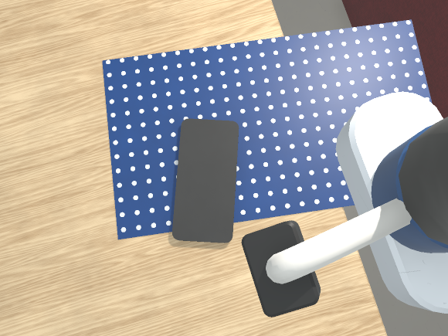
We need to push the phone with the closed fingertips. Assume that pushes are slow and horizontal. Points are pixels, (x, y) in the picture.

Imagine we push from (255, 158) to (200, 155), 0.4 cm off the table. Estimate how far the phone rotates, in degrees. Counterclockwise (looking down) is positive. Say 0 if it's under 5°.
30
